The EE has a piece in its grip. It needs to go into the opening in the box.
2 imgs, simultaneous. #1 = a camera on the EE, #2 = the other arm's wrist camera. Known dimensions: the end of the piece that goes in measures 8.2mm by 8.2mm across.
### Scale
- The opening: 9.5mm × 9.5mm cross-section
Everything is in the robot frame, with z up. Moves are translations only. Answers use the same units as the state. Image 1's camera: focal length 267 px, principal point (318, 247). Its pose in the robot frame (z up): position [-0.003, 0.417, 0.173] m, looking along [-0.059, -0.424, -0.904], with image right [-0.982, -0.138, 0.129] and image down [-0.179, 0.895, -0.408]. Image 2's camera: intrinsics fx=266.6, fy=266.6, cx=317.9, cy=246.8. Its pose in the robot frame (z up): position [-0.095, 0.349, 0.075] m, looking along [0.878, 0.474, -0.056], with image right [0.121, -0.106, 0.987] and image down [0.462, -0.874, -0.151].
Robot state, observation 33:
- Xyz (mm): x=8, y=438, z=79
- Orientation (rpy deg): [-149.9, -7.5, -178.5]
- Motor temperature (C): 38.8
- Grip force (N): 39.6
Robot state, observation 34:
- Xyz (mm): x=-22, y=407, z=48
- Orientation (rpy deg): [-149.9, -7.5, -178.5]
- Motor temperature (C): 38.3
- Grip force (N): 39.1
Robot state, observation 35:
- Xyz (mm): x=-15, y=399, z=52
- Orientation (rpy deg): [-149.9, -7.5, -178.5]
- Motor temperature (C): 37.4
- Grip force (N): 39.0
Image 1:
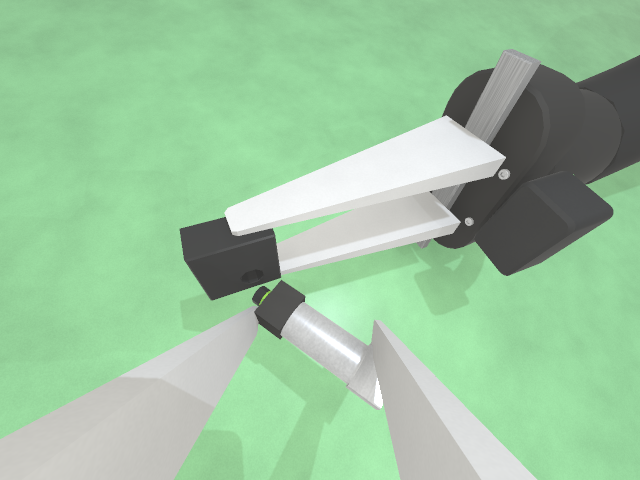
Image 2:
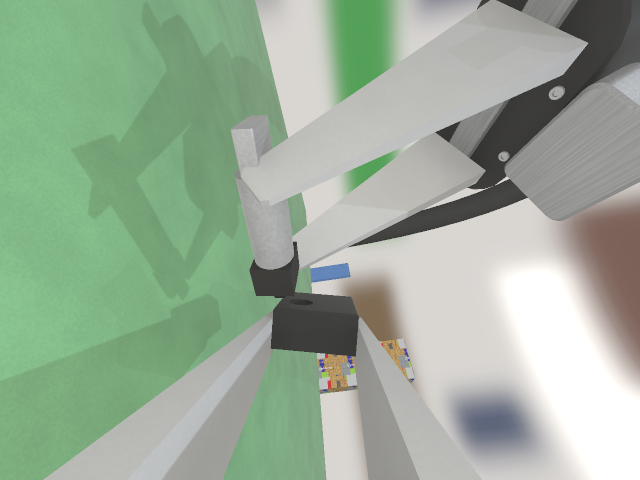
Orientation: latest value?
[-149.9, -7.5, -178.5]
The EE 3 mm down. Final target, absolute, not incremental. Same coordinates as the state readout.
x=-15, y=399, z=49
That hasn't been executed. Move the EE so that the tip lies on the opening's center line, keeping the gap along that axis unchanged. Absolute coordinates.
x=-14, y=397, z=61
